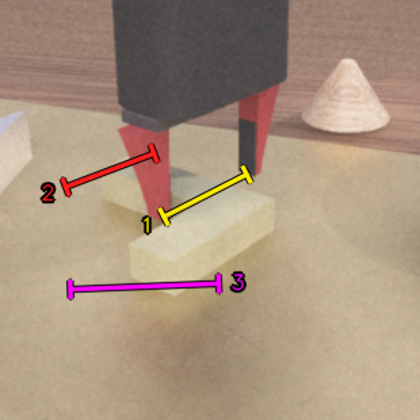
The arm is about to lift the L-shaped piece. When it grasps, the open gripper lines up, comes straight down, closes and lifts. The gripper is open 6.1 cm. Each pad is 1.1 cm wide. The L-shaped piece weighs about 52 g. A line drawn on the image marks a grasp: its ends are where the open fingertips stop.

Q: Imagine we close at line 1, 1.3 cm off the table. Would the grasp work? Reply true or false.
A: true
